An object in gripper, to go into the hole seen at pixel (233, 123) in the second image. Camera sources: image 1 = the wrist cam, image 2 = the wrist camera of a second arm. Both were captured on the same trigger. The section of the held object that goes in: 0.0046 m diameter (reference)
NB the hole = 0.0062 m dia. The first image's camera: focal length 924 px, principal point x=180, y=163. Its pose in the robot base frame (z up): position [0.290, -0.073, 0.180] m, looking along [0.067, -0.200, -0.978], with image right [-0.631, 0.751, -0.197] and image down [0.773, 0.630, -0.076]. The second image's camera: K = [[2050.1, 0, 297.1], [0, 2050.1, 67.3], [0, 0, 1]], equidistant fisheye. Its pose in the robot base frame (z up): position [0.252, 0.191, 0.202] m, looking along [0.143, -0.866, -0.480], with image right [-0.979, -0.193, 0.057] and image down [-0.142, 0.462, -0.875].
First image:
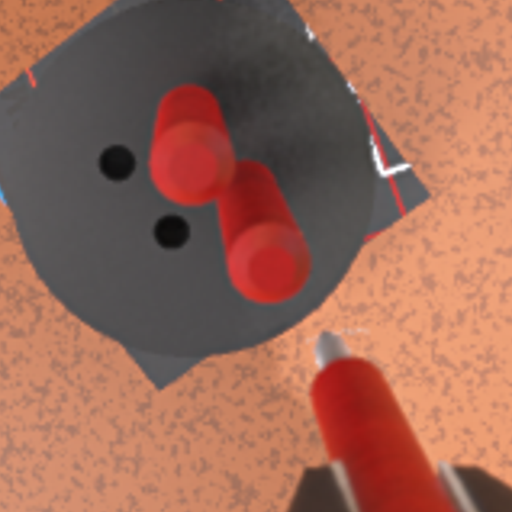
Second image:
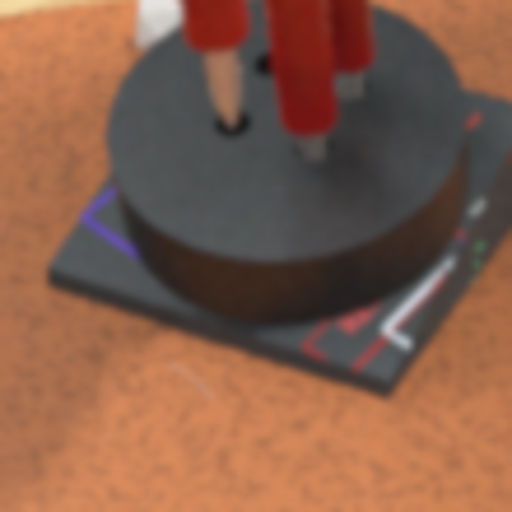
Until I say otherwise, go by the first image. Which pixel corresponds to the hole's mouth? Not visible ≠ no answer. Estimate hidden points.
x=171, y=232

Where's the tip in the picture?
x=323, y=331

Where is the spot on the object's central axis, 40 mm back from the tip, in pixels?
x=384, y=479

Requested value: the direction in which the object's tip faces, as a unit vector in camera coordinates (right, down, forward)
[0.00, -0.19, 0.98]

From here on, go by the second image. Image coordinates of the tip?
x=232, y=125

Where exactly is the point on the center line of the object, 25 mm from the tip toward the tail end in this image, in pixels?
x=213, y=6

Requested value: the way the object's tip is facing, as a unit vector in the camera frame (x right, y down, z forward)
[0.09, 0.69, 0.72]

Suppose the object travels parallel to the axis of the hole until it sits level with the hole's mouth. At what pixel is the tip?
x=248, y=229

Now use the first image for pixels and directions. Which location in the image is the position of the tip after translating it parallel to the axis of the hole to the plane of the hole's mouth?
x=301, y=277

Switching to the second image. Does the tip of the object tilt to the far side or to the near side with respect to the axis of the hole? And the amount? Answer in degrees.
0°

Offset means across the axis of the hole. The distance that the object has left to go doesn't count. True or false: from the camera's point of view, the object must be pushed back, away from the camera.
True

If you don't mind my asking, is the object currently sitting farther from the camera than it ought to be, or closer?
closer

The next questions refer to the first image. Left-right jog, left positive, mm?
19.6 mm

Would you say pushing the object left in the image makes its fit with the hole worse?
No
